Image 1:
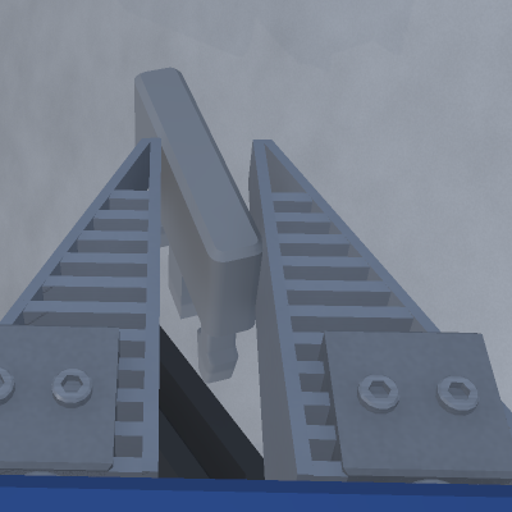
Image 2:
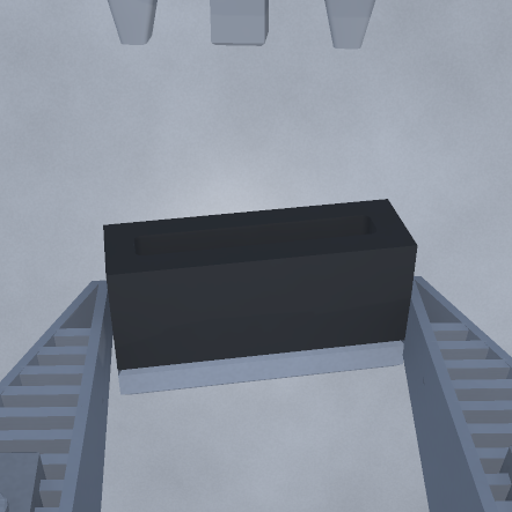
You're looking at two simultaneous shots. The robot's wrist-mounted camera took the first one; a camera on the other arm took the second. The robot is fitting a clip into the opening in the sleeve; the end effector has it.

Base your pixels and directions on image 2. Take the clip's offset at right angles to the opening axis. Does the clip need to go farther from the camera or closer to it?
Closer to the camera, by 2.1 mm.

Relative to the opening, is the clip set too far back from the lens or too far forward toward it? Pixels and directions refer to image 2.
Too far back from the lens, 2.1 mm.

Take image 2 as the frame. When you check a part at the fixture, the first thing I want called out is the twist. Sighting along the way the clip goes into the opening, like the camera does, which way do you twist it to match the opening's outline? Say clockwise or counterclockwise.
counterclockwise

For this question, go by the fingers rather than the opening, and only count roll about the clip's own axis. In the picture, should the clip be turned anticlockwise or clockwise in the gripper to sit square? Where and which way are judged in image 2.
clockwise

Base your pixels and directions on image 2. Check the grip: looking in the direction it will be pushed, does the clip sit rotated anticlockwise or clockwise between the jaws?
It sits rotated anticlockwise between the jaws.

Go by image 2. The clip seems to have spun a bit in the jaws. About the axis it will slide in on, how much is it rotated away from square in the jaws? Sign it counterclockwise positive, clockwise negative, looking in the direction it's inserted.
17°

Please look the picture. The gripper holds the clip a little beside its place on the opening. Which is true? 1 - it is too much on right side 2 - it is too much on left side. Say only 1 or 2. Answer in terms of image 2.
2
